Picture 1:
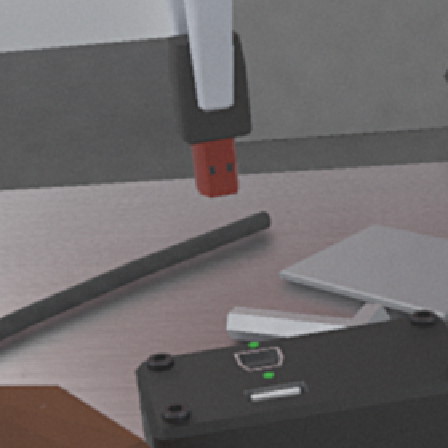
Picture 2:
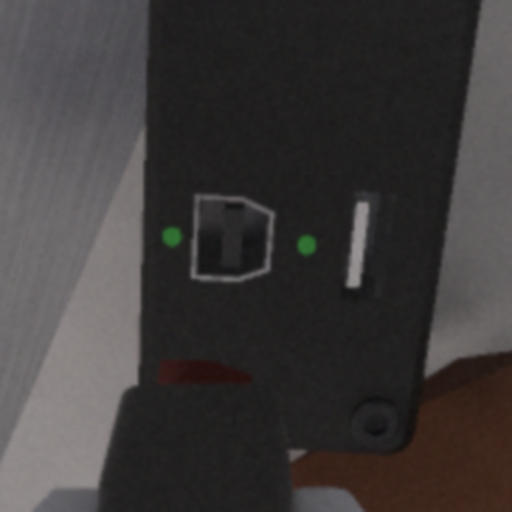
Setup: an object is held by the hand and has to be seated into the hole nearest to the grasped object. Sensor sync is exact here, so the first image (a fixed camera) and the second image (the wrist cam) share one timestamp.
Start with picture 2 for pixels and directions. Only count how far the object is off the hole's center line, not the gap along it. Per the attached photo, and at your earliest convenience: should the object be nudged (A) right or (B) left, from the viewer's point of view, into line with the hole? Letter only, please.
A
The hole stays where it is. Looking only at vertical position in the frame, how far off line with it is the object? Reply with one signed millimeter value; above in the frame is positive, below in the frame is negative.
-5 mm
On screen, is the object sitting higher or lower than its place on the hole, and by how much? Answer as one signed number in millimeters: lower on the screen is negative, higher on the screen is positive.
-5 mm
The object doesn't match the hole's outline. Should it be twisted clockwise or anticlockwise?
clockwise
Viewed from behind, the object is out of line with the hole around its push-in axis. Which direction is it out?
Counterclockwise
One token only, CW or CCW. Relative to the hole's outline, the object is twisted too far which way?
CCW
